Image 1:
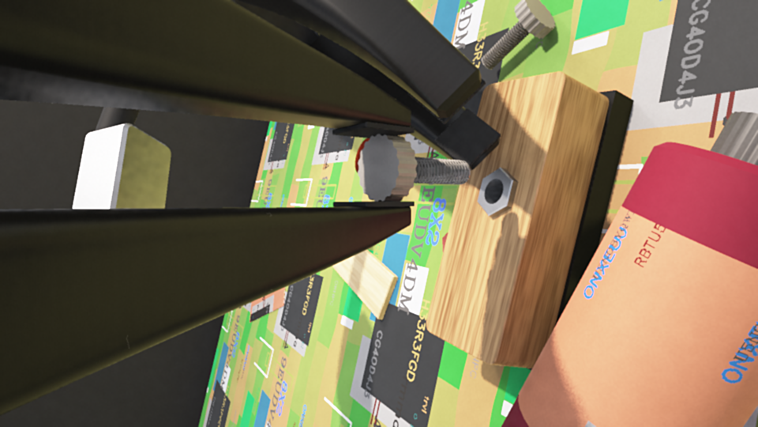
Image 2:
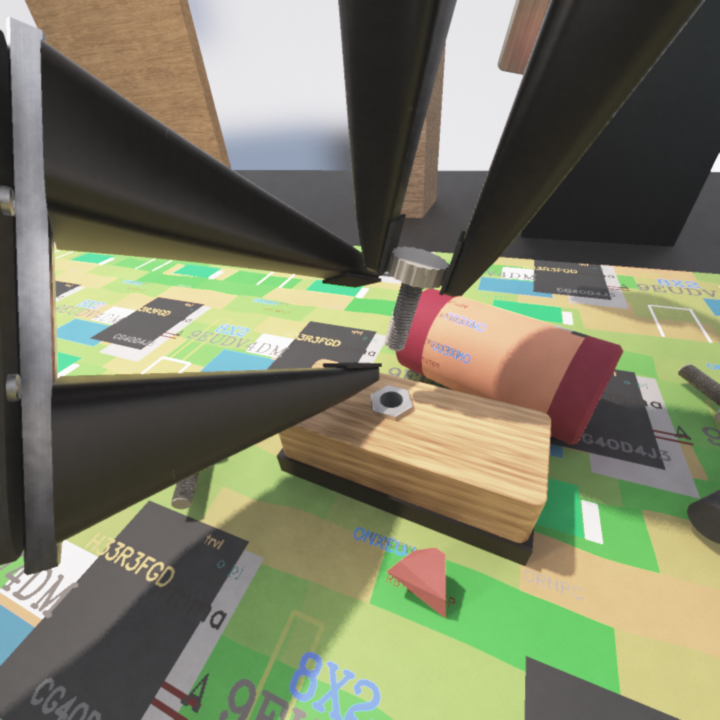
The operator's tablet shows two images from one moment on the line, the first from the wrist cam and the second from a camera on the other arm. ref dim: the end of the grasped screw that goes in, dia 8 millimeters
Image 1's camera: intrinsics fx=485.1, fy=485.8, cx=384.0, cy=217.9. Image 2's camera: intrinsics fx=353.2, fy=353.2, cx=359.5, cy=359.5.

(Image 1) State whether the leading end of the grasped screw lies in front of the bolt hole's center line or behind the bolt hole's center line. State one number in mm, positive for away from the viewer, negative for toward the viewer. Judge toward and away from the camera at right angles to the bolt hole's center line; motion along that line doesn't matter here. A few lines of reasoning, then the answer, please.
Image 1: tip at [461, 172], bolt hole at [493, 191]
Image 2: tip at [393, 345], bolt hole at [391, 399]
Let g be the gap along the axis, d the offset away from image 1's camera, and s the offset downward in image 1
s ≈ -2.5 mm
In image 1 it looks 11.6 mm out along the axis: 0.75 g + 0.66 d + 0.01 s = 11.6
In image 2 it looks 20.3 mm out along the axis: 0.71 g - 0.6 d - 0.36 s = 20.3
Solving: g = 21.5 mm, d = -6.9 mm
=> -6.9
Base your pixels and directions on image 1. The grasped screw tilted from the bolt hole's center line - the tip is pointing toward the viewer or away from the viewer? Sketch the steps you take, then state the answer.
If it were straight, the grasped screw would be seen about 53° from end-on
It's seen about 43° from end-on
Its back end leans 53 - 43 = 10° toward the viewer, so its tip points away from the viewer
=> Away
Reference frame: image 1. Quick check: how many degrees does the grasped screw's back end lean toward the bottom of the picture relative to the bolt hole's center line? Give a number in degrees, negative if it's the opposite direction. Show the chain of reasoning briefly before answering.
Tip at [461, 172]
30 mm back along its center line: [390, 168]
If it were straight, that would be at [384, 145]
The difference has a component of 19.6 px toward the bottom of the picture
At about 3.47 px/mm, that's 19.6 / 3.47 = 5.6 mm
Its back end leans asin(5.6 / 30) = 11° that way, so its tip points toward the top of the picture
=> +11
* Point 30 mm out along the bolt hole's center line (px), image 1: [427, 169]
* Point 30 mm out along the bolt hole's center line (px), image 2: [390, 337]
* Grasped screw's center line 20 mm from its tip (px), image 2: [408, 298]
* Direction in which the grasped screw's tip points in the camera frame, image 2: [-0.20, 0.80, 0.57]
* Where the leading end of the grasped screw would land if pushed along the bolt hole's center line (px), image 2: [394, 387]
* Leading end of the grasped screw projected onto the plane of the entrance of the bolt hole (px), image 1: [508, 188]
